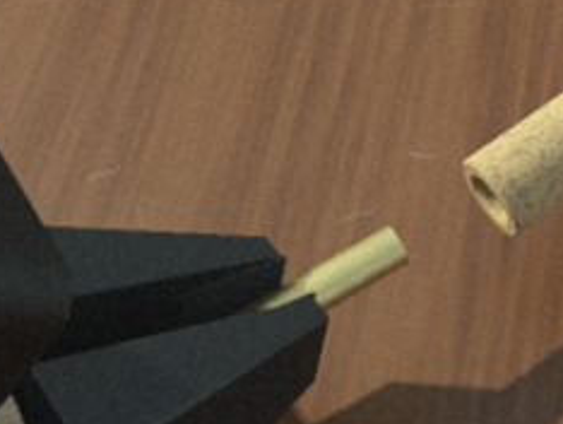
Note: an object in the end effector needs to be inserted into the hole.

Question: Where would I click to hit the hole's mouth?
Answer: [489, 199]
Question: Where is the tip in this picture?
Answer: [397, 244]
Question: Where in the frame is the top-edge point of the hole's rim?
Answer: [473, 178]
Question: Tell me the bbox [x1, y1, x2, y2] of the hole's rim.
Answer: [473, 177, 505, 221]
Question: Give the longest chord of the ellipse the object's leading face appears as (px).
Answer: 43 px
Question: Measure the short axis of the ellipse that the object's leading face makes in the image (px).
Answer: 8 px
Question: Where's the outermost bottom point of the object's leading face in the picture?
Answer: [408, 263]
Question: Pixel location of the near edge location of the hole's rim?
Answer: [494, 196]
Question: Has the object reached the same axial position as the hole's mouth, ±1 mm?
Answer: No
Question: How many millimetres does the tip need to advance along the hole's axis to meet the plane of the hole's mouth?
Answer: 16.6 mm
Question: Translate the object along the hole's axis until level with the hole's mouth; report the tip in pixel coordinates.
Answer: [478, 188]
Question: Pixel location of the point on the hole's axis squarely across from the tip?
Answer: [408, 257]
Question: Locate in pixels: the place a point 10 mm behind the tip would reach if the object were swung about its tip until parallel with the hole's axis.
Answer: [346, 280]
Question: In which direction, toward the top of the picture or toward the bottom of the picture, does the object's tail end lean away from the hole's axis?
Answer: Up
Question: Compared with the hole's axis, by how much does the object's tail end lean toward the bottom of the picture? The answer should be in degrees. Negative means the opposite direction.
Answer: -5.0
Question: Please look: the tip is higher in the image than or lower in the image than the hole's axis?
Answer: Higher
